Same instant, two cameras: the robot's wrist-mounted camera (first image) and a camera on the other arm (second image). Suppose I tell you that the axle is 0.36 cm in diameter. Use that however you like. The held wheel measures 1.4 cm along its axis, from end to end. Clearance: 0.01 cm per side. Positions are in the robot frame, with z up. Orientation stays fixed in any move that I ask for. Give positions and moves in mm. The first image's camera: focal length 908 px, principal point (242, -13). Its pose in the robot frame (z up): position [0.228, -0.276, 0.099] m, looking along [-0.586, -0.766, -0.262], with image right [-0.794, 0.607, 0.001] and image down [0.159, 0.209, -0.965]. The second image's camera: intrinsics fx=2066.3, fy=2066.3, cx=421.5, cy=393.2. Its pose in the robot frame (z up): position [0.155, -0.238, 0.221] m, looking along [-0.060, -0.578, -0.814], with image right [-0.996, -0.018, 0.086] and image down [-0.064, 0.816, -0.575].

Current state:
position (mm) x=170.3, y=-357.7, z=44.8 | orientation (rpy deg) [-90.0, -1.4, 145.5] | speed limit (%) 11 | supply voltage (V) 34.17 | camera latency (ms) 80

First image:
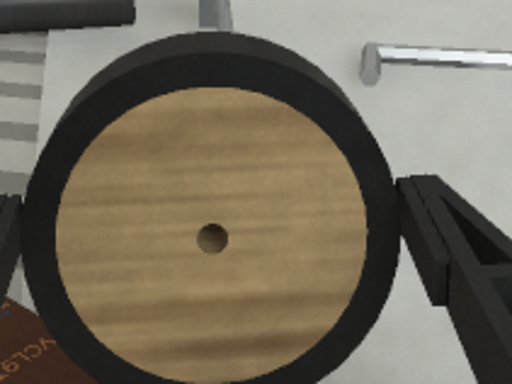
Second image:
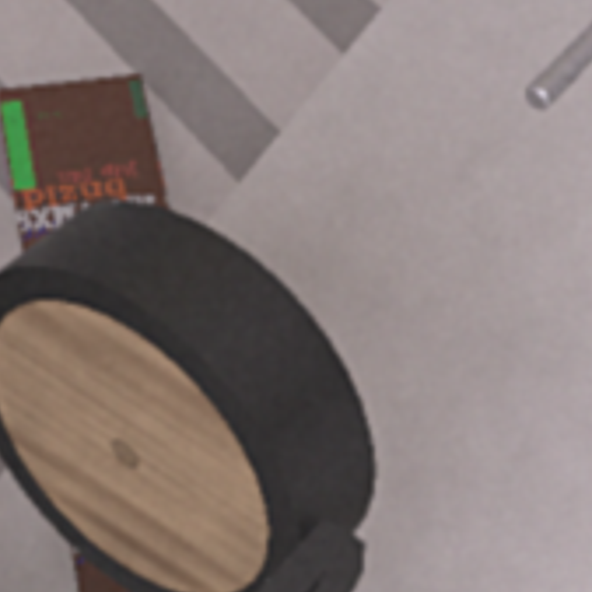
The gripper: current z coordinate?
44.8
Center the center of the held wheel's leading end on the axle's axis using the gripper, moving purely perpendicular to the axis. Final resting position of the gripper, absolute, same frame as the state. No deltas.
x=166.8, y=-355.3, z=44.5
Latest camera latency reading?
80 ms
